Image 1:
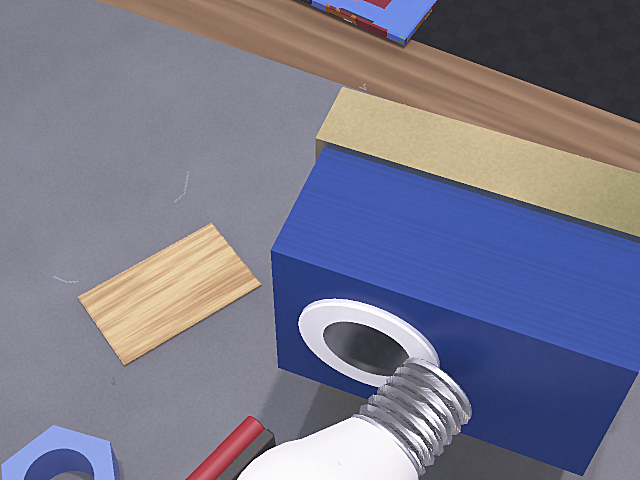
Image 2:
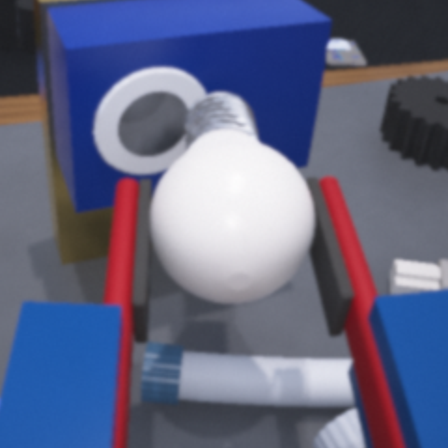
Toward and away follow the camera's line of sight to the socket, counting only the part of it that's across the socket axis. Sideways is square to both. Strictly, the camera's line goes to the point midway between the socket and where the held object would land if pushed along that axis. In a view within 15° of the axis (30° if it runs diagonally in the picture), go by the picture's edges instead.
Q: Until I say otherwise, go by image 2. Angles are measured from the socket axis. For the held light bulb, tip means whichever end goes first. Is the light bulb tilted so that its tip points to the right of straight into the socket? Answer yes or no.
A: yes

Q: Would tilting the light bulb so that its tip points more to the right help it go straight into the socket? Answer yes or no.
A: no

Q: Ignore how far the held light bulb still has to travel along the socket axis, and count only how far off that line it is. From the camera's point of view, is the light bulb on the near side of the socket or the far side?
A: The far side.

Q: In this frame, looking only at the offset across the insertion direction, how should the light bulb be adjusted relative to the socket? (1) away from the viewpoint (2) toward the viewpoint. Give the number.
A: 2

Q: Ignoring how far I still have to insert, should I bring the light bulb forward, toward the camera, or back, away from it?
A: I should bring it forward.

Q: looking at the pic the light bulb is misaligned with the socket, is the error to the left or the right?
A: to the right

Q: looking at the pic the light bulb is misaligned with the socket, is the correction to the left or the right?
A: to the left

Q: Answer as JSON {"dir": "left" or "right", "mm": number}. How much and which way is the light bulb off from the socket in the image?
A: {"dir": "right", "mm": 13.2}
